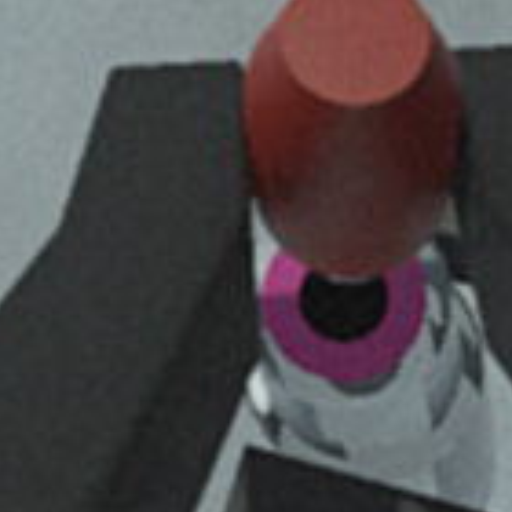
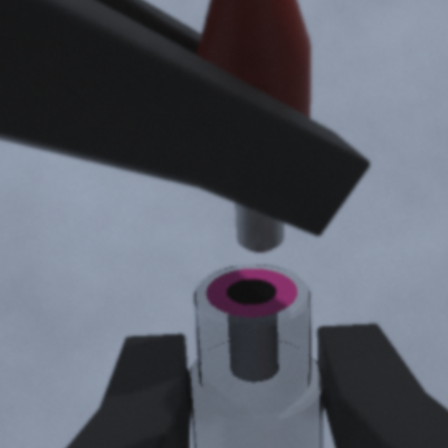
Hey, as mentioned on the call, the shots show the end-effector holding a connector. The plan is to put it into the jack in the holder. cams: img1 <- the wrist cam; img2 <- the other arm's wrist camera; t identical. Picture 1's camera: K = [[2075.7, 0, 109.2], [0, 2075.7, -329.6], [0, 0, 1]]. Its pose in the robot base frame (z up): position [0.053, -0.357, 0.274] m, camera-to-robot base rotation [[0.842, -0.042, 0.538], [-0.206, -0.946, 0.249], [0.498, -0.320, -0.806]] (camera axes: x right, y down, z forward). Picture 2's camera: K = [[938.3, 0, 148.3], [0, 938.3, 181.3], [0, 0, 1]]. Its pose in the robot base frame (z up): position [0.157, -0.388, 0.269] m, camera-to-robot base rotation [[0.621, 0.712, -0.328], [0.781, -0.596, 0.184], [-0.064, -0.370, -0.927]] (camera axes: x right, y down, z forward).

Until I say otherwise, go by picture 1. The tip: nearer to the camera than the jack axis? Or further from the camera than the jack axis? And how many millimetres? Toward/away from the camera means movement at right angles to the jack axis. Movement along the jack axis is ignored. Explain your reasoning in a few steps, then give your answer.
Picture 1: tip at [347, 243], jack at [343, 297]
Picture 2: tip at [260, 243], jack at [251, 291]
Let g be the gap along the axis, d the offset away from picture 1's camera, and s the offset to the right in picture 1
s ≈ 1.2 mm
In picture 1 it looks 3.1 mm out along the axis: 0.35 g + 0.94 d - 0.01 s = 3.1
In picture 2 it looks 5.6 mm out along the axis: 0.85 g + 0.3 d - 0.43 s = 5.6
Solving: g = 6.9 mm, d = 0.7 mm
Final answer: further, 0.7 mm
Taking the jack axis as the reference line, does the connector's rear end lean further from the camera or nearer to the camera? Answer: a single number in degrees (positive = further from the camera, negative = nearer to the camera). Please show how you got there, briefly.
Tip at [347, 243]
30 mm back along its center line: [353, 48]
If it were straight, that would be at [290, 27]
The difference has a component of 34.2 px nearer to the camera
At about 17.71 px/mm, that's 34.2 / 17.71 = 1.9 mm
Its rear end leans asin(1.9 / 30) = 4° that way, so its tip points further from the camera
Final answer: -4
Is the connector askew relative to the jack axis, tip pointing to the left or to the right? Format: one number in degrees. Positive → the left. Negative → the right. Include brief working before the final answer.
Tip at [347, 243]
30 mm back along its center line: [353, 48]
If it were straight, that would be at [290, 27]
The difference has a component of 55.1 px to the right
At about 19.5 px/mm, that's 55.1 / 19.5 = 2.8 mm
Its rear end leans asin(2.8 / 30) = 5° that way, so its tip points to the left
Final answer: 5
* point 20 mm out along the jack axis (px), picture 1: [308, 176]
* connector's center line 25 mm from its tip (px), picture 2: [254, 43]
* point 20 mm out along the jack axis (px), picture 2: [245, 137]
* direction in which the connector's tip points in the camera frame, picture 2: [0.09, 0.85, 0.52]
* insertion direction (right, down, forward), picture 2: [0.08, 0.90, 0.42]
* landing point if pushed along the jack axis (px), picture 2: [262, 294]
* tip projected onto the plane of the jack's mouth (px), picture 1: [358, 282]
